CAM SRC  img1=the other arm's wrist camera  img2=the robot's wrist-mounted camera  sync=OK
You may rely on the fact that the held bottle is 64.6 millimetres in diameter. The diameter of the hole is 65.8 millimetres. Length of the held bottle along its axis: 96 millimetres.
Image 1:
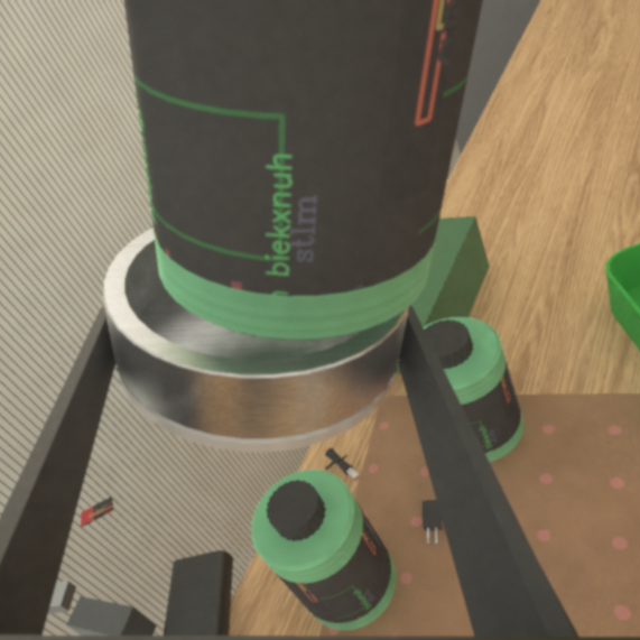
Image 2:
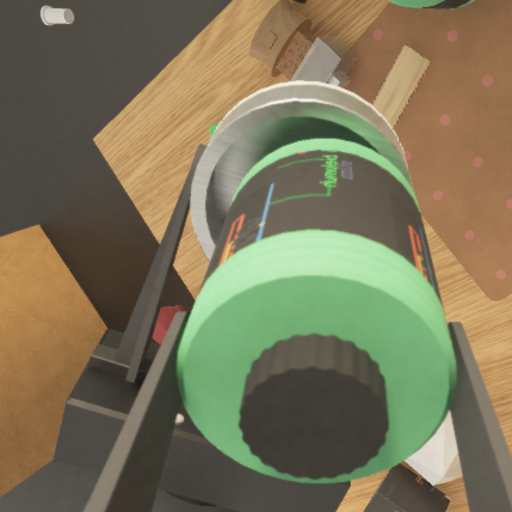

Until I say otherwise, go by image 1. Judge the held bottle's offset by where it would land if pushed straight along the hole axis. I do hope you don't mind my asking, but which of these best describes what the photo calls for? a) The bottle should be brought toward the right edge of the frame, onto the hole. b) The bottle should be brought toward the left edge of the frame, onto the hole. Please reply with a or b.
b

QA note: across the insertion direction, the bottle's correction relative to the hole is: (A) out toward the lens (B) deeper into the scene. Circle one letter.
B

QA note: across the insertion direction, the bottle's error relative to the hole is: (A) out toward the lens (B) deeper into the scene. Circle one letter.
A

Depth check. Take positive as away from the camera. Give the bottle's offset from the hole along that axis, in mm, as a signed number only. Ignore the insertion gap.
-1
